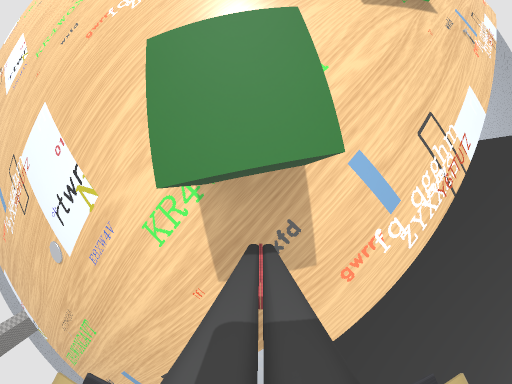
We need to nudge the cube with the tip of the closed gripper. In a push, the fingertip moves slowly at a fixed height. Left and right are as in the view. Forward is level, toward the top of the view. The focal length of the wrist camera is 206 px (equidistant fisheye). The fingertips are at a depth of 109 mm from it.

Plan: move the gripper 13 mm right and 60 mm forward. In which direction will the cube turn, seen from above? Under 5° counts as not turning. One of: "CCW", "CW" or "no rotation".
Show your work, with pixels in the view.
The push goes from [260, 250] to [285, 138].
In the view, it goes mostly up.
The center of mass is at [240, 108]. Projected to the push's height, it's at [243, 120].
The push's line passes right of the center of mass.
Pushing up, right of the center of mass, turns it counterclockwise.
Answer: CCW
